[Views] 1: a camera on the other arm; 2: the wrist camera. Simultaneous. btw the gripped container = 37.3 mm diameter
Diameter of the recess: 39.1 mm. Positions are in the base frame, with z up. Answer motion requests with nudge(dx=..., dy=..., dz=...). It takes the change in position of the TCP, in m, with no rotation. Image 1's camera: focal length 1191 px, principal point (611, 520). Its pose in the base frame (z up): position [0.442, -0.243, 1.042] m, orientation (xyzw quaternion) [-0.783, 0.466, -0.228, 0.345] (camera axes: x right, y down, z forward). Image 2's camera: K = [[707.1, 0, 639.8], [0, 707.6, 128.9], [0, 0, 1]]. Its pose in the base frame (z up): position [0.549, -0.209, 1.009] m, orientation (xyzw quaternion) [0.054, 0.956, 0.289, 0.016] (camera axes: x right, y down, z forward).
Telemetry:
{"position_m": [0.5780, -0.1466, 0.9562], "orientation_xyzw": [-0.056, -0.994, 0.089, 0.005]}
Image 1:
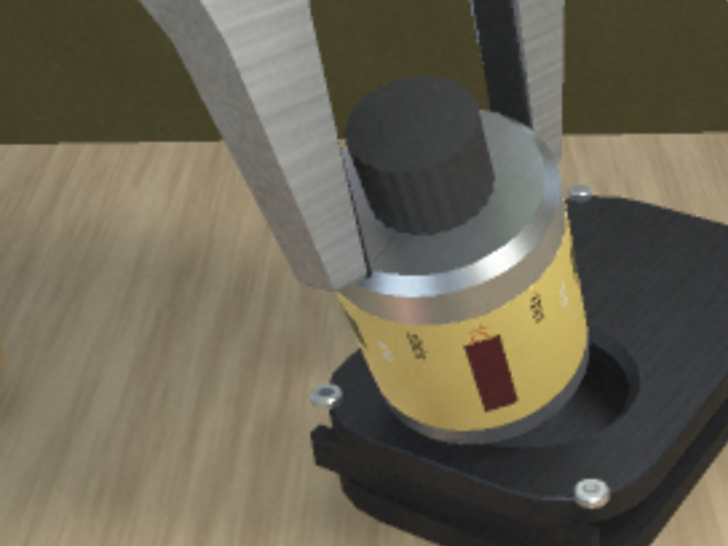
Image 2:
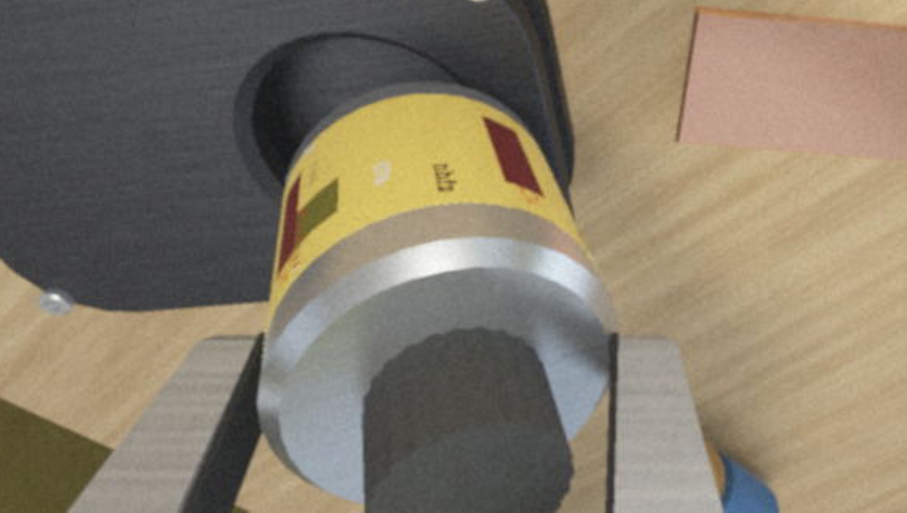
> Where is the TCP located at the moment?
[0.5780, -0.1466, 0.9562]
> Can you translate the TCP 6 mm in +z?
nudge(dx=0.0000, dy=0.0000, dz=0.0060)
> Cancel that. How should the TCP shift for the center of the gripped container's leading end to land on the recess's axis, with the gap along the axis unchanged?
nudge(dx=0.0101, dy=-0.0018, dz=0.0000)
